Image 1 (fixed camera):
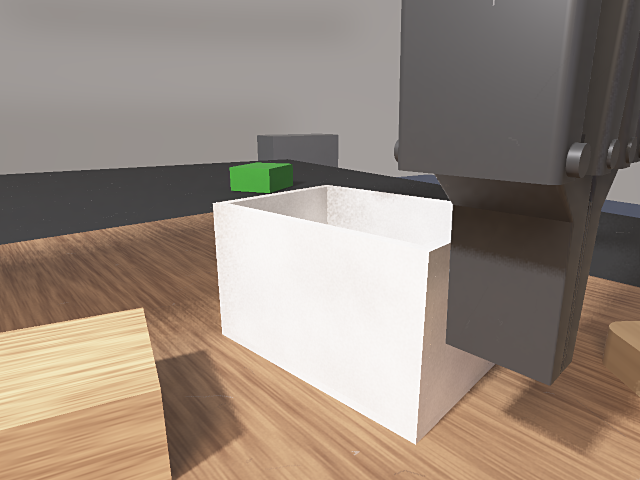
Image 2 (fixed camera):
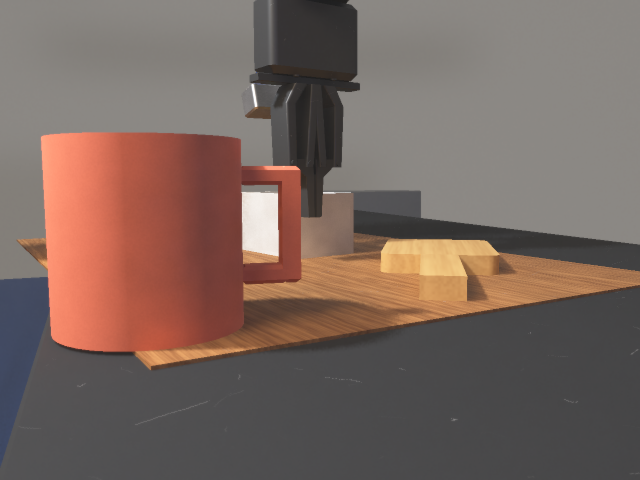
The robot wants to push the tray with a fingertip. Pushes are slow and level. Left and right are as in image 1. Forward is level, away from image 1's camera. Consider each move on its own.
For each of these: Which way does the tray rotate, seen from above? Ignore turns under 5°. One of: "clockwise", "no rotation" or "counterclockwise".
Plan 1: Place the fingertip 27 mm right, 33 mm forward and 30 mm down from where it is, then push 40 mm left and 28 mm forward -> no rotation
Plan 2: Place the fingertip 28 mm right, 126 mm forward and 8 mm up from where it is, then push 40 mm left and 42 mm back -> no rotation
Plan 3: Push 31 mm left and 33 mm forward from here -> clockwise
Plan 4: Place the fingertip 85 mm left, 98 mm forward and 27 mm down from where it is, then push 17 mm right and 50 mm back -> counterclockwise
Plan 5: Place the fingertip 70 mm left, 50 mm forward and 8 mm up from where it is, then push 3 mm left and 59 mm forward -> clockwise
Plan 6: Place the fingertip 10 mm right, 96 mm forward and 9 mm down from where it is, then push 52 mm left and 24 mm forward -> counterclockwise
